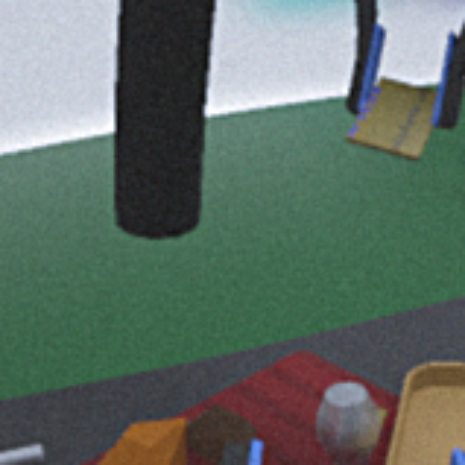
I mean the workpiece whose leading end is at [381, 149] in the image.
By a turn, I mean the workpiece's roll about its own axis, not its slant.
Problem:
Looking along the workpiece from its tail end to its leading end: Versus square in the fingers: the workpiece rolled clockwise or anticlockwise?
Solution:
Anticlockwise
